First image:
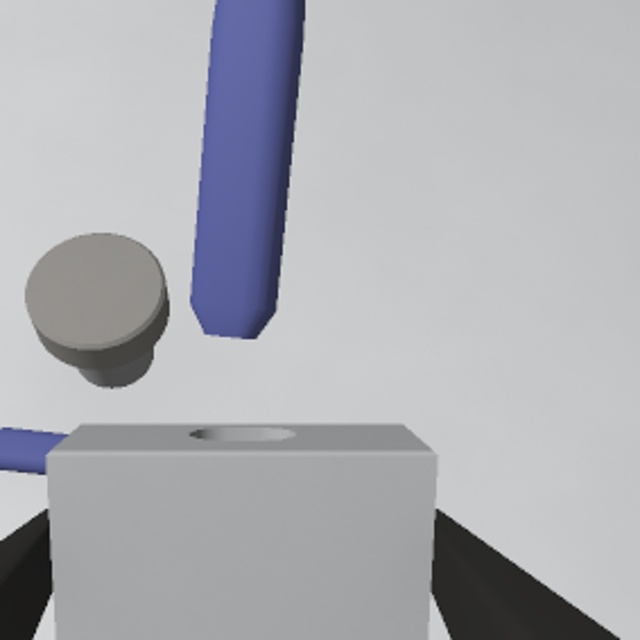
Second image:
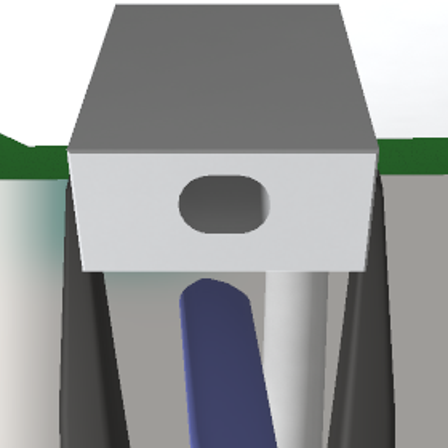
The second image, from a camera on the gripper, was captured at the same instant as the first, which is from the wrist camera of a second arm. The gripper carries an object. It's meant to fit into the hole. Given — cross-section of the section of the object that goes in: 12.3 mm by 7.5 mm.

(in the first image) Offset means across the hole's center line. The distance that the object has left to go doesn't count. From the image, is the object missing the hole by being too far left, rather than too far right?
Yes

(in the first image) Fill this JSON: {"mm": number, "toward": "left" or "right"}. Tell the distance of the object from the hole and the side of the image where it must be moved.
{"mm": 1.8, "toward": "right"}

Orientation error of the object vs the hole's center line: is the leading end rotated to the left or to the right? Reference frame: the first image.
Left

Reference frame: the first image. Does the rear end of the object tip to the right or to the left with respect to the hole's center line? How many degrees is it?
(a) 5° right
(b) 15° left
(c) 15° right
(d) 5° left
a

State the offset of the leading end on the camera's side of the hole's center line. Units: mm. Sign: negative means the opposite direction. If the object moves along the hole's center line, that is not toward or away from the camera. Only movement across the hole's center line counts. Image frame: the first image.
8.2

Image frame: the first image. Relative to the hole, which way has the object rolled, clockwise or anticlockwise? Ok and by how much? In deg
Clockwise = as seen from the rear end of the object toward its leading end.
Clockwise, 19°

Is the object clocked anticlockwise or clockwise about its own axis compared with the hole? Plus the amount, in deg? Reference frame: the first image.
Clockwise, 19°

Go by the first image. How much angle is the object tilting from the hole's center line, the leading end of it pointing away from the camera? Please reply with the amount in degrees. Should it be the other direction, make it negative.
-1
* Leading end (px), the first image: (230, 336)
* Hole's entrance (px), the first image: (242, 433)
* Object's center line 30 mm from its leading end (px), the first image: (250, 106)
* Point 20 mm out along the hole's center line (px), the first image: (243, 299)
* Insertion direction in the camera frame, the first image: [0.00, 0.97, 0.24]
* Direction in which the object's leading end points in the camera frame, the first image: [-0.09, 0.97, 0.22]
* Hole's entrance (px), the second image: (224, 205)
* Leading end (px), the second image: (213, 291)
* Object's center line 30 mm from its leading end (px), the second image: (228, 404)
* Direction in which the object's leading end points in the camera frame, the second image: [-0.09, -0.62, 0.78]
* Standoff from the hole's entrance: 15.1 mm
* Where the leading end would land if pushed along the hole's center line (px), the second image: (215, 244)
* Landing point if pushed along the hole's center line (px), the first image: (230, 443)

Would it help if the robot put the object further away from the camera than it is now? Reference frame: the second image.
No

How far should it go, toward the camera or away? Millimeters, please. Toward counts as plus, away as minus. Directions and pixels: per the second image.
+8.3 mm
